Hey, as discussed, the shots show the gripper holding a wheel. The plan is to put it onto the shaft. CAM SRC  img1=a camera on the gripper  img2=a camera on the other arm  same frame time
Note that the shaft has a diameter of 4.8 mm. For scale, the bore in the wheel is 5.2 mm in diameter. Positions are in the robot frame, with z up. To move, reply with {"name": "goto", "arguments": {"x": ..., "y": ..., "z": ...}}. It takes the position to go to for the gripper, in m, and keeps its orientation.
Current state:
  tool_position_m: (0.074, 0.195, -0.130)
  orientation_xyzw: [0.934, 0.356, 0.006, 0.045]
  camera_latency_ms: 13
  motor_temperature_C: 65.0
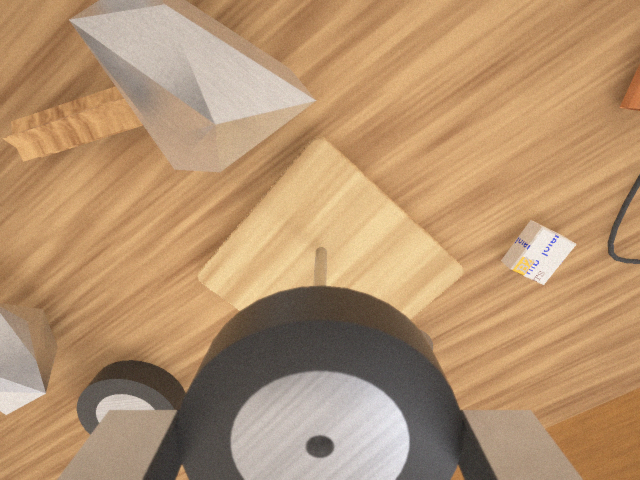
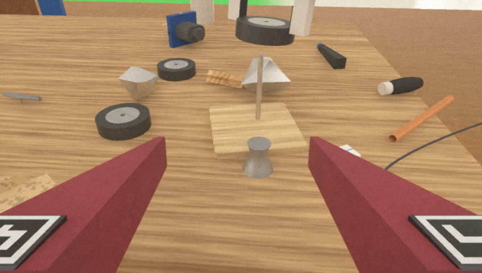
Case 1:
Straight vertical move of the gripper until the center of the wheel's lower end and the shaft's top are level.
{"name": "goto", "arguments": {"x": 0.074, "y": 0.195, "z": -0.144}}
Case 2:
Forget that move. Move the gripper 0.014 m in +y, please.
{"name": "goto", "arguments": {"x": 0.074, "y": 0.209, "z": -0.130}}
